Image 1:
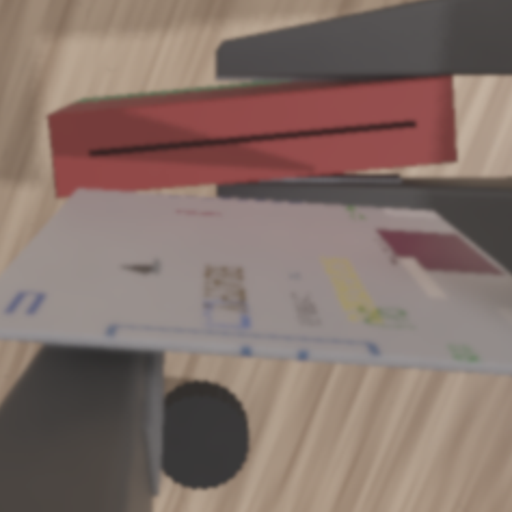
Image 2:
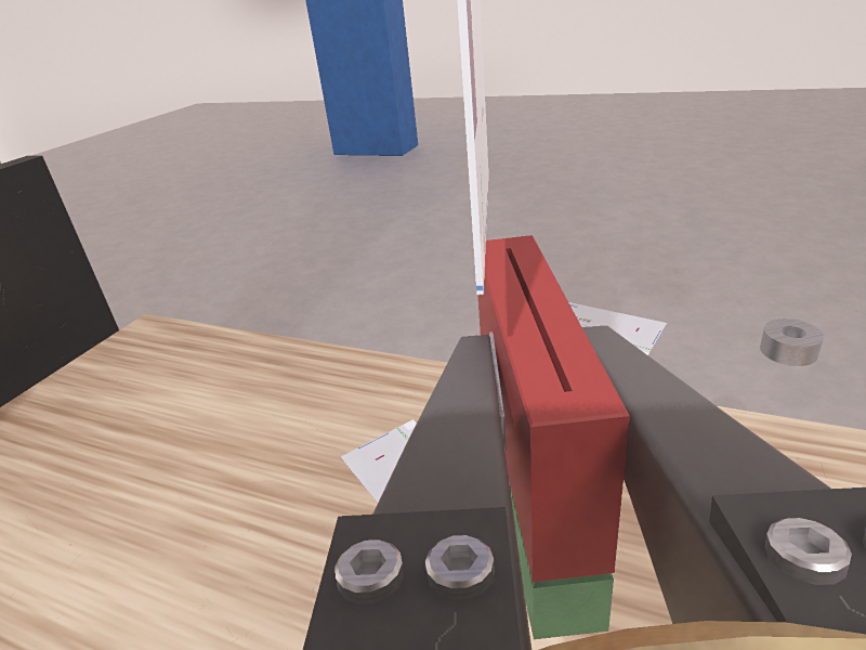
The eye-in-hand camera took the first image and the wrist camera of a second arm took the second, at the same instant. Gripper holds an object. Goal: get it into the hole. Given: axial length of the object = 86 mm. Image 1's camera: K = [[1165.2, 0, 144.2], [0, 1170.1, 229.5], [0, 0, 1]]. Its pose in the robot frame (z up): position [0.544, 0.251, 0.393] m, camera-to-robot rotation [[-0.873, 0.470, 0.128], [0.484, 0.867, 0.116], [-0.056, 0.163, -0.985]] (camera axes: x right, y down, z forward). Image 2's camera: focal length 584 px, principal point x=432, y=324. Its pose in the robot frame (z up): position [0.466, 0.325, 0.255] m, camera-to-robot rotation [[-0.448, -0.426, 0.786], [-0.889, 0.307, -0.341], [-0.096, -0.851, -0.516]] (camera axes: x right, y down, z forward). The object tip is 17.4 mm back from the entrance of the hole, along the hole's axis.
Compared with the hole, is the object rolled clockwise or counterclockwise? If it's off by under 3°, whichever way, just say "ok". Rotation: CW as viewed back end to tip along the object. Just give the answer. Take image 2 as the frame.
clockwise
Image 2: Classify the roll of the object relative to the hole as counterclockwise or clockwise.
clockwise
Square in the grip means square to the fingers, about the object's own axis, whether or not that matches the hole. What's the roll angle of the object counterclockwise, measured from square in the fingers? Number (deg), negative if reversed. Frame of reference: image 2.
-9
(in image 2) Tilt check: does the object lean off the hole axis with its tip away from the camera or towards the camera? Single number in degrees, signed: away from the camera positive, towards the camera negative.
0
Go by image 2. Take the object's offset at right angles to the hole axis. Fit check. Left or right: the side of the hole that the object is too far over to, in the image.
Left
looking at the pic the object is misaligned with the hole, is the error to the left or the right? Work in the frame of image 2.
to the left
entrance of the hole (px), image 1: x=250, y=138
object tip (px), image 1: x=253, y=202
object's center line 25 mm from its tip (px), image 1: x=259, y=229
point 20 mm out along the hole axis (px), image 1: x=254, y=150
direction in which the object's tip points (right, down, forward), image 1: [0.06, -0.16, 0.98]
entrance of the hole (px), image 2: x=531, y=305
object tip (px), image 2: x=484, y=222
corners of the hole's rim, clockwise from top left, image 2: x=506, y=250, x=511, y=249, x=570, y=386, x=562, y=387
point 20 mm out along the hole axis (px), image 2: x=530, y=204
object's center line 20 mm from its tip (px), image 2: x=477, y=103
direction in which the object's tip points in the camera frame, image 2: [0.10, 0.85, 0.51]
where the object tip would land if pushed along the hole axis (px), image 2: x=488, y=307
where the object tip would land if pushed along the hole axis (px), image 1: x=250, y=188
